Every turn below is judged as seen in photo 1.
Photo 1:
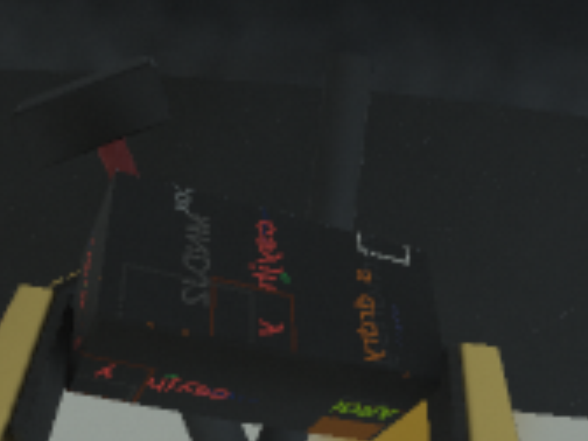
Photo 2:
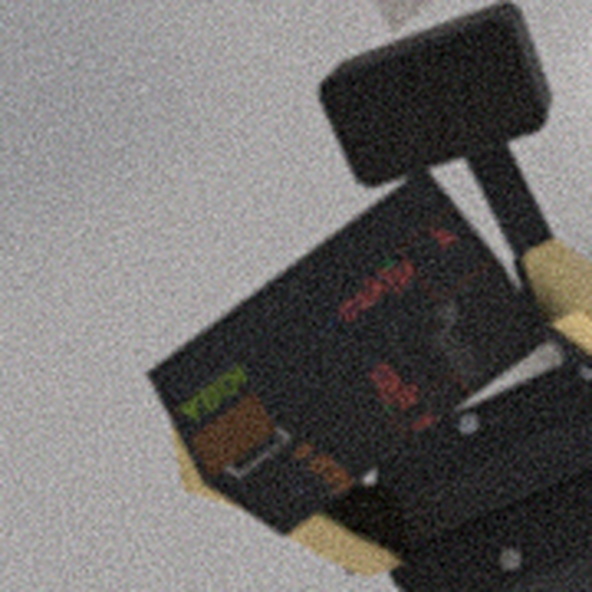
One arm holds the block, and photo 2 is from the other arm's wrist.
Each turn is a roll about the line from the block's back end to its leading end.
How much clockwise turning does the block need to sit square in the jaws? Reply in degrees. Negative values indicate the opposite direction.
-18
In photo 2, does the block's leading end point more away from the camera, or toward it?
toward
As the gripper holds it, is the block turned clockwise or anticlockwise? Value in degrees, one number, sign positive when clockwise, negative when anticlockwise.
18
